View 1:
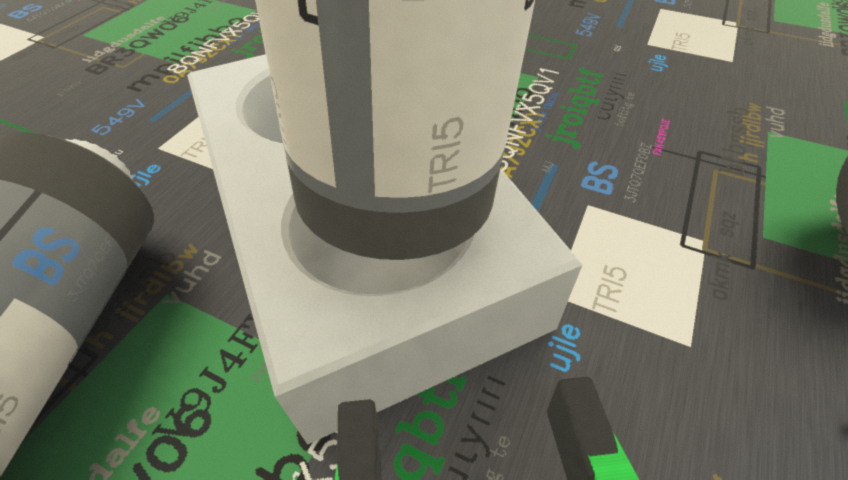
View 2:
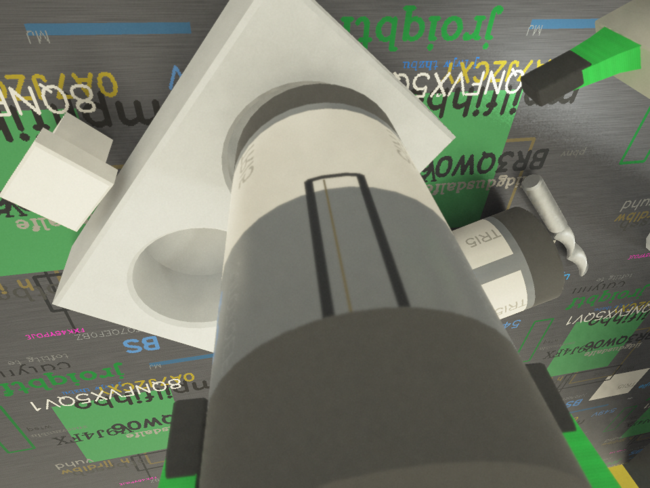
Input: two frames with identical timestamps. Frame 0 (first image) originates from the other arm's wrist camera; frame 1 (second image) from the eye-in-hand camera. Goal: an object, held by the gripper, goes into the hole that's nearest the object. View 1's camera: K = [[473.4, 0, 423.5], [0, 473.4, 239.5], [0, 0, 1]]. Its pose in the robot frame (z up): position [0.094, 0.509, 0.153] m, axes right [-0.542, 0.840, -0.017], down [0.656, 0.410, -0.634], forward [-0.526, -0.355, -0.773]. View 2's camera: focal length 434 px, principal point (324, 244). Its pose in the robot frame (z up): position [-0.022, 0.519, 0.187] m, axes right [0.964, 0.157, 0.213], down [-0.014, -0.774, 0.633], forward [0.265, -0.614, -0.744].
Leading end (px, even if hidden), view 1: (395, 192)
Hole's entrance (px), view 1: (379, 213)
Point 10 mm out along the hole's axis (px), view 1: (376, 191)
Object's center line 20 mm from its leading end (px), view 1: (395, 132)
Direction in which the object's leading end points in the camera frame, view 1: [-0.05, 0.70, 0.71]
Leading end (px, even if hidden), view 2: (318, 163)
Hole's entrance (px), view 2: (304, 162)
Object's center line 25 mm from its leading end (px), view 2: (326, 202)
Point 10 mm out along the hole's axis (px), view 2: (309, 176)
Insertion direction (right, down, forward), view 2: [-0.21, -0.63, 0.74]
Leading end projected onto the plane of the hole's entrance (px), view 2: (310, 143)
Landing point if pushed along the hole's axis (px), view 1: (398, 225)

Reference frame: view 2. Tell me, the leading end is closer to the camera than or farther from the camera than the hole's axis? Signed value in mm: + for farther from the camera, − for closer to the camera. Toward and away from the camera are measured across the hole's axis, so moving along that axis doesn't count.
-6.7

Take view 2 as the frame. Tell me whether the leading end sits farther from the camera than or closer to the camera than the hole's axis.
Closer

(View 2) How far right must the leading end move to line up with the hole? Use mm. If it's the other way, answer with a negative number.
-4.5

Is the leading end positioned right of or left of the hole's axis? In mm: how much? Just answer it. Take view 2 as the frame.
4.5 mm right

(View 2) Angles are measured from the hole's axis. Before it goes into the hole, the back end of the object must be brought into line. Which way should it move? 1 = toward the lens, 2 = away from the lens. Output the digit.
2

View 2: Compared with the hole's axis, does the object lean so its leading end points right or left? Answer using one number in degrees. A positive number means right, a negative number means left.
5

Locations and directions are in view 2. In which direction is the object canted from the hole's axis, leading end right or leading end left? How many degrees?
5 degrees right

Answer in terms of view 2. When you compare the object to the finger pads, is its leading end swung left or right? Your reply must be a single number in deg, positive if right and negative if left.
0

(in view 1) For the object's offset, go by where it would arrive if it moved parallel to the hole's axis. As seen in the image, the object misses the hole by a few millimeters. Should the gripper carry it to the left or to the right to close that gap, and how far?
To the left, 5.4 mm

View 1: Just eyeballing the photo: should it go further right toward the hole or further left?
It should go further left.
